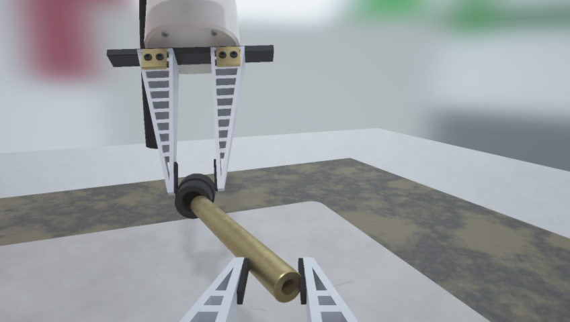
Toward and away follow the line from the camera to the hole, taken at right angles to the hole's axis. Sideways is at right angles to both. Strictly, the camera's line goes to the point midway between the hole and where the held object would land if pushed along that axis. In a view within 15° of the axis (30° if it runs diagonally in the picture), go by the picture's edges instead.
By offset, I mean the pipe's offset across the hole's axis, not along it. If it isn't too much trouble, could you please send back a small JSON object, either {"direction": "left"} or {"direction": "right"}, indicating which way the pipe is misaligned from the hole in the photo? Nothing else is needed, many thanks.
{"direction": "right"}

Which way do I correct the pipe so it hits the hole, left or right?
left

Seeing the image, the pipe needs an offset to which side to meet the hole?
The left

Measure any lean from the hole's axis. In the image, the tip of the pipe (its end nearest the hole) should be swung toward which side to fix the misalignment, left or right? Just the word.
right

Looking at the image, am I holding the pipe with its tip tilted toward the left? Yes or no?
Yes

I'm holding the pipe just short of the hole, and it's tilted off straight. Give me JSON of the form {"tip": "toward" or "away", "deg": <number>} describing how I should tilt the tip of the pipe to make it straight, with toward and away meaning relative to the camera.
{"tip": "toward", "deg": 9}

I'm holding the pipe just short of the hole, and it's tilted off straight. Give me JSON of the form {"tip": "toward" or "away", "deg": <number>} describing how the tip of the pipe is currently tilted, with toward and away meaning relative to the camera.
{"tip": "away", "deg": 9}

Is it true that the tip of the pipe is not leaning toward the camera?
Yes
